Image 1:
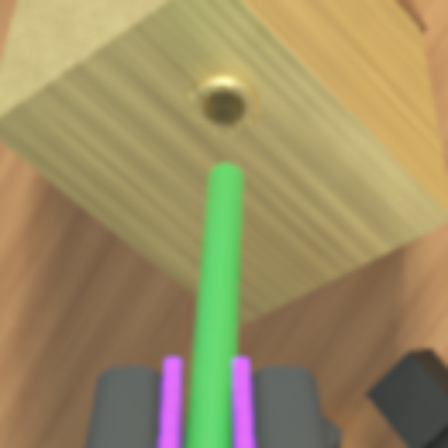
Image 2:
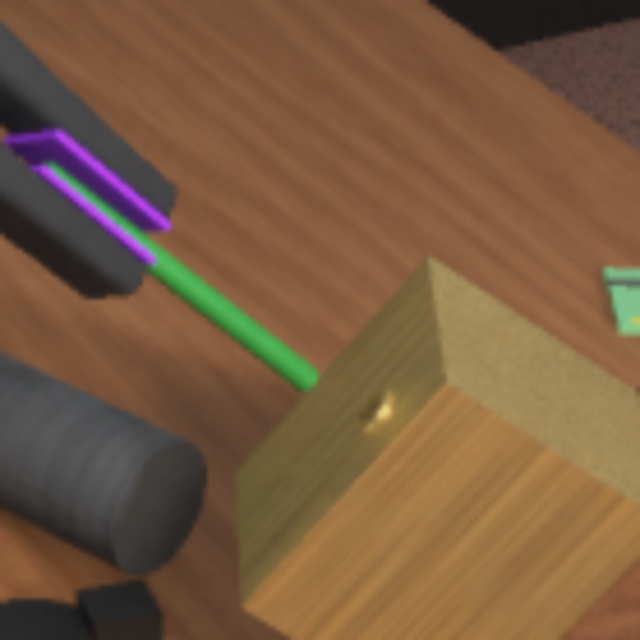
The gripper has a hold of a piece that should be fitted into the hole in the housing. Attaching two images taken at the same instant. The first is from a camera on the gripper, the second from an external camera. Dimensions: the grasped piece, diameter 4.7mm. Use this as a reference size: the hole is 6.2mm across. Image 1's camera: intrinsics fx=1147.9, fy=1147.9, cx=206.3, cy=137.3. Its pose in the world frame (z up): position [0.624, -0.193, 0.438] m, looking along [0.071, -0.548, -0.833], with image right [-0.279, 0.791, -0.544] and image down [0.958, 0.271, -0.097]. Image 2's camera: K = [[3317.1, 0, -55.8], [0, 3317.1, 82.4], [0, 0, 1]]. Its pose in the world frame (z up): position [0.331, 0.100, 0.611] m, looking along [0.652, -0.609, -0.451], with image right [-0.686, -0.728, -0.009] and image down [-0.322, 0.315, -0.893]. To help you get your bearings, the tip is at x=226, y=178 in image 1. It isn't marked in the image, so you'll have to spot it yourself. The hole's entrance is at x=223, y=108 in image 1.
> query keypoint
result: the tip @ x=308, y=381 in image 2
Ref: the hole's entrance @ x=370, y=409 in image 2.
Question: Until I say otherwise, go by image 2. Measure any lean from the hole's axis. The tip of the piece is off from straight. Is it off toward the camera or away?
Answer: away

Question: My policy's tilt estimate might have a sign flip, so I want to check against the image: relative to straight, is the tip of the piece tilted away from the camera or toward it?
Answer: The tip is tilted away from the camera.

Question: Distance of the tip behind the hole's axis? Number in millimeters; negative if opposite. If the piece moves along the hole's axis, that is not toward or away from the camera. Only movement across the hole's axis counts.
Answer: 2.0

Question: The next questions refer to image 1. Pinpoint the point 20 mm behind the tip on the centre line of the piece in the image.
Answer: x=219, y=276

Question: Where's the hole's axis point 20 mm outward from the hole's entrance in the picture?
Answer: x=220, y=213

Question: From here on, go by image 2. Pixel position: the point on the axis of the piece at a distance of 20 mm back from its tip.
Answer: x=225, y=315

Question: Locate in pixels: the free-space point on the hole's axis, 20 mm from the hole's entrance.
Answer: x=275, y=349

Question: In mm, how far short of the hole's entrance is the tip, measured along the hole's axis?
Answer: 11.2 mm

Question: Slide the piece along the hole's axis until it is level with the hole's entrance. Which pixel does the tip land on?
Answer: x=361, y=414

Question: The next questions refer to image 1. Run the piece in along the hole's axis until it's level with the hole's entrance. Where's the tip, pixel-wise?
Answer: x=227, y=122

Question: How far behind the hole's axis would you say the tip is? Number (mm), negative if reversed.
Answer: 2.5

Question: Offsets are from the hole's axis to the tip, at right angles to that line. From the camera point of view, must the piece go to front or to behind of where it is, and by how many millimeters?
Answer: To front, 2.5 mm
